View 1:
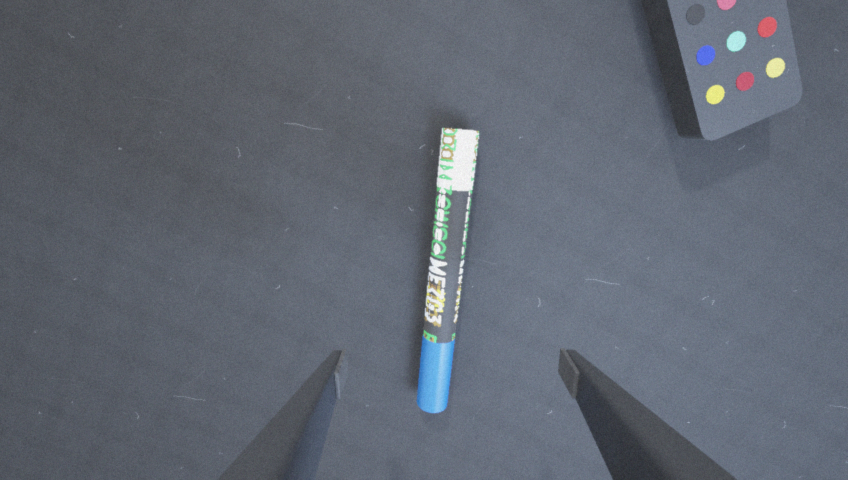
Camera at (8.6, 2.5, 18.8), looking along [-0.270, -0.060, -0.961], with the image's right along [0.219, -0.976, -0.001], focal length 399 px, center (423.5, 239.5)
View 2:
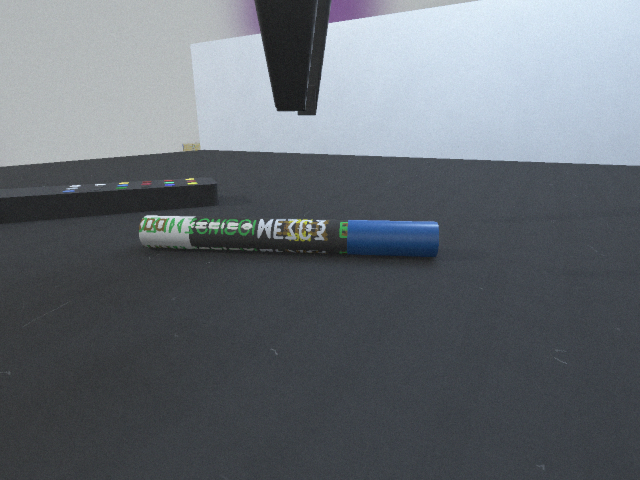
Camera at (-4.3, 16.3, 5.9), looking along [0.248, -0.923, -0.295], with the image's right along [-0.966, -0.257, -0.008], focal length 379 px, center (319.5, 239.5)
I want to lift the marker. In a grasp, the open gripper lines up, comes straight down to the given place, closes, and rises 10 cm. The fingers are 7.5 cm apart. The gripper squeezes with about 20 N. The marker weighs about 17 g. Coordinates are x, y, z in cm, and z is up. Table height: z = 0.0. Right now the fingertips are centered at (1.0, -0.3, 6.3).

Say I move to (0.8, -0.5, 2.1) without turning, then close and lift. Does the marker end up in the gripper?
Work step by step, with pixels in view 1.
Open fingertips: (368, 312) and (531, 312)
Their height above the table: 2.1 cm
Way in: clear.
Between the pads: nothing. They close 0.5 cm short of it.
Answer: No.
